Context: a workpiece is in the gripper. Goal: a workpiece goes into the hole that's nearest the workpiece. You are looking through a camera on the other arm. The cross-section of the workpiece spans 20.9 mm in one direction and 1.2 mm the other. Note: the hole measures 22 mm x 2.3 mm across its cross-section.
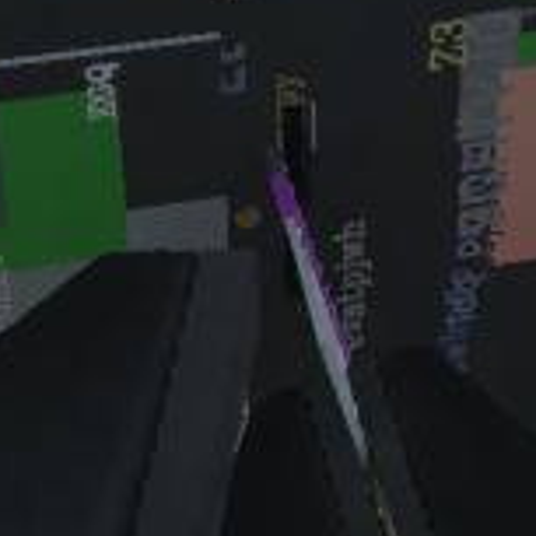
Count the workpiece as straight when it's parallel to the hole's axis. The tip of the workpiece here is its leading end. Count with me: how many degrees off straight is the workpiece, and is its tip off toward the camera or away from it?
7 degrees, away from the camera.
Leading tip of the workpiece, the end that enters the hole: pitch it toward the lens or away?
Toward the lens
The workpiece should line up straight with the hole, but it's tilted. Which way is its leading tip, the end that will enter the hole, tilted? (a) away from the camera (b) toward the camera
a
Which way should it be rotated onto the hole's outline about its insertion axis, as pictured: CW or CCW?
CW
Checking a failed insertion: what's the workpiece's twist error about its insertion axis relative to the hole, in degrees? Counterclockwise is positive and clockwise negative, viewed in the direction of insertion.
14°
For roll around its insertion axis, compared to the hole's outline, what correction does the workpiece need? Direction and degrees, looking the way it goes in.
Clockwise 14°
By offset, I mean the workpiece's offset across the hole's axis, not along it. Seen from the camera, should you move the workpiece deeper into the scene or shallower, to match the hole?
Shallower
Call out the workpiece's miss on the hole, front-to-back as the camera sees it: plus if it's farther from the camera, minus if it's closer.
+2 mm
